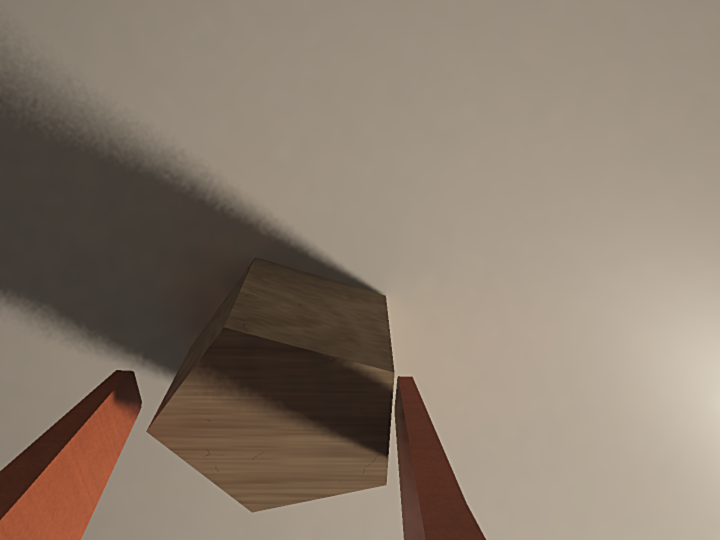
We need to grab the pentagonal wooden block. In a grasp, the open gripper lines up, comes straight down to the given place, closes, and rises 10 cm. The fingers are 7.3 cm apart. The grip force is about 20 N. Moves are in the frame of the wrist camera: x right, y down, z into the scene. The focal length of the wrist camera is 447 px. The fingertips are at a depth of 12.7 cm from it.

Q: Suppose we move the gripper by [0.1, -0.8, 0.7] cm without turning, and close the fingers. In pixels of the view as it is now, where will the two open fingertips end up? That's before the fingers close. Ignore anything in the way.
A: [154, 353] and [398, 359]

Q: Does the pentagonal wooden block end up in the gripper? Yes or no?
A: Yes
